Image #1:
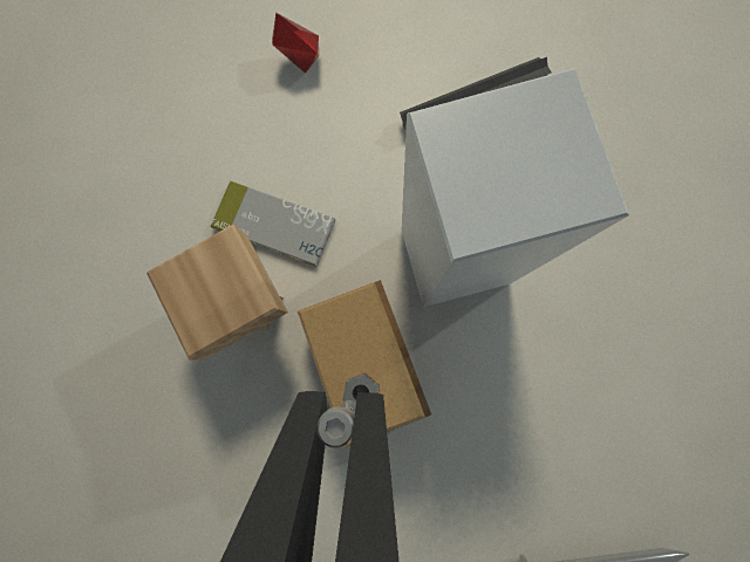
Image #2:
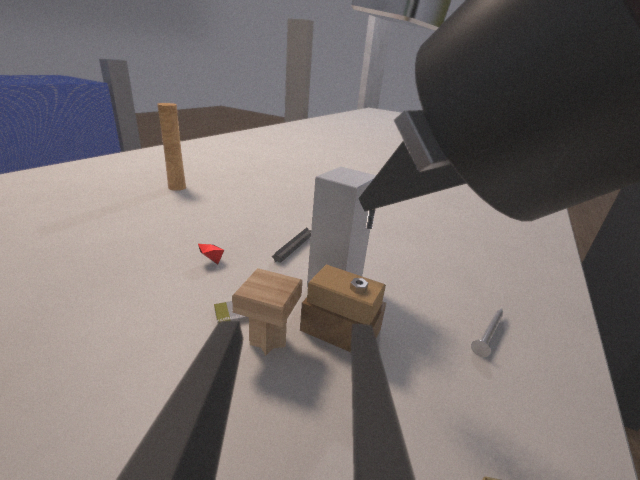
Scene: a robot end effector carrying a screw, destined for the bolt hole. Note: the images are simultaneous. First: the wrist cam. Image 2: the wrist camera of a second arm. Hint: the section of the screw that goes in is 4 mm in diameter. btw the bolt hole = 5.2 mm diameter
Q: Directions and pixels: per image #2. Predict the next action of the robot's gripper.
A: Shift the screw 0.5 mm toward the viewer. Then slide it straight in.
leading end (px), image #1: (349, 409)
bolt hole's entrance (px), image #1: (360, 393)
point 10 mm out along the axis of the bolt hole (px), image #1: (358, 396)
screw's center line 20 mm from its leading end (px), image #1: (338, 423)
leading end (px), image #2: (368, 227)
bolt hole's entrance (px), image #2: (359, 282)
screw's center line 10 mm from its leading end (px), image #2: (371, 212)
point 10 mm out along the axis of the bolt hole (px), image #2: (361, 269)
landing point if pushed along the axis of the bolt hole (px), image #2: (359, 282)
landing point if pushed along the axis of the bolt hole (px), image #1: (362, 392)

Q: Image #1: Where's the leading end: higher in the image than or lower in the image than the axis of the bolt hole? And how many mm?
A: higher, 0.2 mm
